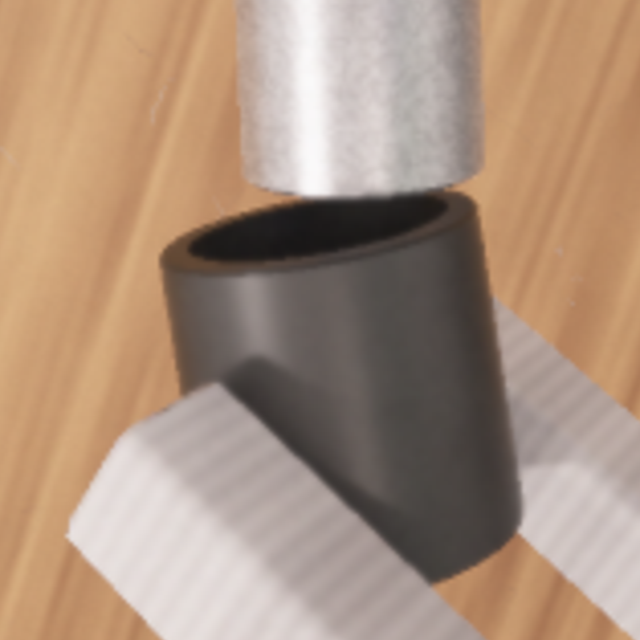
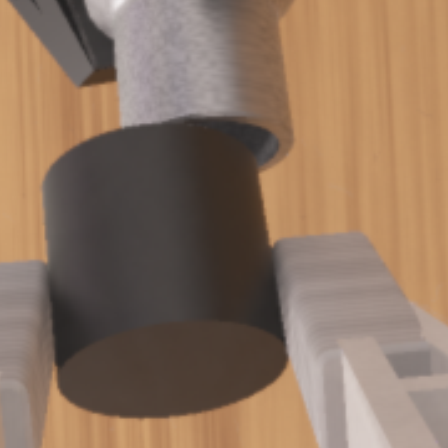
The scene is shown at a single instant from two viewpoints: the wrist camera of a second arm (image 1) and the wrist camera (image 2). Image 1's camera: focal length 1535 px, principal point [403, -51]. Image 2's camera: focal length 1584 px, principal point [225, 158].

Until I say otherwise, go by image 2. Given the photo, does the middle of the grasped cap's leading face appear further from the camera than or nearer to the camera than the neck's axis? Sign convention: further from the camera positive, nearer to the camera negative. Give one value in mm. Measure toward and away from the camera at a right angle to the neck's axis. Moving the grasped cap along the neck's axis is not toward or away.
0.0

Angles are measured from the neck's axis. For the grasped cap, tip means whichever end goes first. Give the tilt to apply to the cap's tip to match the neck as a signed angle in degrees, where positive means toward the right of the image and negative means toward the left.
+2°

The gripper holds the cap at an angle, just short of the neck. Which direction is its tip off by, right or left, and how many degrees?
Left, 2 degrees

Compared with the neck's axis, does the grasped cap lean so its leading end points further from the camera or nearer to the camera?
further

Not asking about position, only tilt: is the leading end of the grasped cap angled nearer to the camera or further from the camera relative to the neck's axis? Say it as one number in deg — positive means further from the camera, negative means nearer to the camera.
7
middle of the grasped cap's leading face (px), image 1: [318, 225]
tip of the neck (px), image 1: [364, 171]
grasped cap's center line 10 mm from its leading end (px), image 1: [342, 375]
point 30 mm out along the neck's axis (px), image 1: [379, 594]
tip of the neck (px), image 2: [209, 152]
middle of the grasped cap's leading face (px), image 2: [150, 180]
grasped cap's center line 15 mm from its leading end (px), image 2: [167, 319]
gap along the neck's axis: 2.3 mm
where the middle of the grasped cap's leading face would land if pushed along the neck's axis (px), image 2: [148, 158]
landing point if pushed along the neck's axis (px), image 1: [317, 190]

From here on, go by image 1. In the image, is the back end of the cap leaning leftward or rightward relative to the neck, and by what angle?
Rightward, 7°
